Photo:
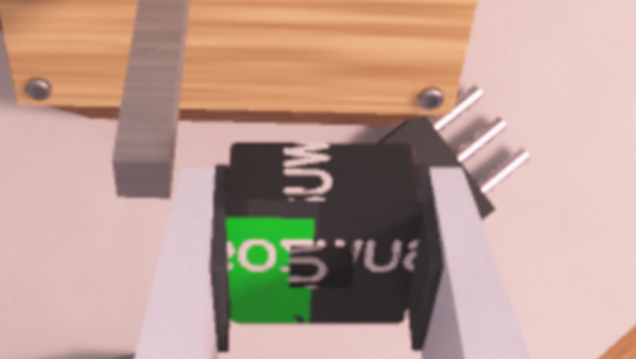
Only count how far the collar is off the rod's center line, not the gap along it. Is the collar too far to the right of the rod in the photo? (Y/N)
Y
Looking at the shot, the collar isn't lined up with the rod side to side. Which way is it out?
Right
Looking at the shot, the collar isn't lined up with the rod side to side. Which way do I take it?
Left
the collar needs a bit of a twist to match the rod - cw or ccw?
cw
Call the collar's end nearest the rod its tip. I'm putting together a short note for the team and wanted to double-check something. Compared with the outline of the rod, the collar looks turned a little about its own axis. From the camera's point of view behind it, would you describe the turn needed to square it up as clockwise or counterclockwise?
Clockwise
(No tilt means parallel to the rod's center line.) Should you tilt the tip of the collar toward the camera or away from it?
toward
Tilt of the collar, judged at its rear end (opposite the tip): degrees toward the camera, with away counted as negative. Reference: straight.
6°
